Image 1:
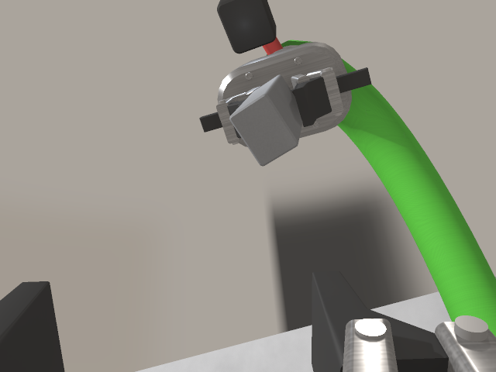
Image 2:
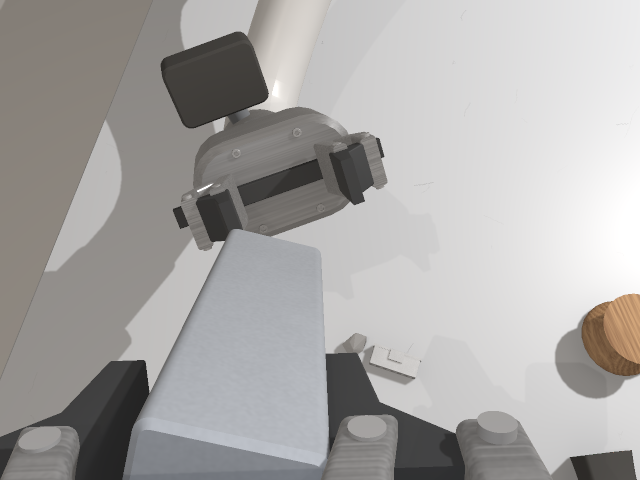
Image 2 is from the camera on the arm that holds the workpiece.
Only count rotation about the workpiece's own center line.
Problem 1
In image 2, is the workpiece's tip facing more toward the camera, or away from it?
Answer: Away
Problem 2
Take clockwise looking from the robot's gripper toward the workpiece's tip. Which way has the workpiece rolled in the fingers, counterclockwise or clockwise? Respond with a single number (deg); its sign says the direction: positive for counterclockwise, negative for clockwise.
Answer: -16
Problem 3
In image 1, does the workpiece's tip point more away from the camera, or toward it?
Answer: Toward
